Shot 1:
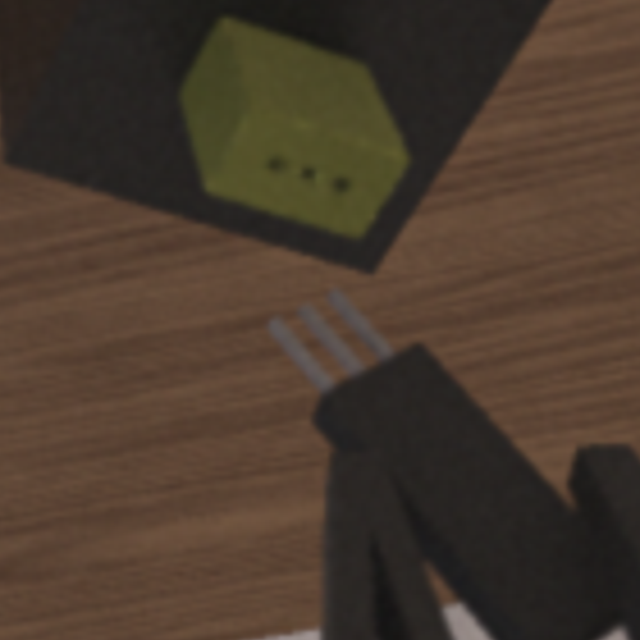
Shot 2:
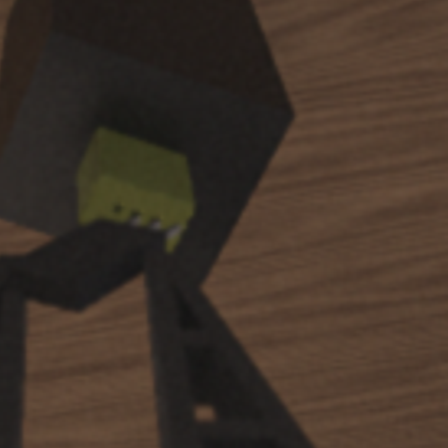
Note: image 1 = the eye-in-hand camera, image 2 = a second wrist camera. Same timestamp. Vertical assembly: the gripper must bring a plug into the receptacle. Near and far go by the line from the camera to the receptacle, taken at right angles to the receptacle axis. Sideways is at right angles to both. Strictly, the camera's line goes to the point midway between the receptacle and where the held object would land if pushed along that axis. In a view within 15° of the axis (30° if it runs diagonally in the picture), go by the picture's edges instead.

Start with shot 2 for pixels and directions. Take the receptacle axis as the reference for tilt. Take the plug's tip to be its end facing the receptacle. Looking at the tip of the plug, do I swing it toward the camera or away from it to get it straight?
Toward
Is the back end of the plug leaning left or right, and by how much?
Left, 26.2°
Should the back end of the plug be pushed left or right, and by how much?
Right, 26.2°
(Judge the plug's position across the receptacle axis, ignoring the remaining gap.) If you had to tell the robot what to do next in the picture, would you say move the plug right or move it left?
I'd say move it left.
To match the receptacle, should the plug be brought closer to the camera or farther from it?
Farther
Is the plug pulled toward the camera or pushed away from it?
pulled
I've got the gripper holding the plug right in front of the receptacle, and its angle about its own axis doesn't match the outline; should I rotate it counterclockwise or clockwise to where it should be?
Rotate it 22.1° clockwise.
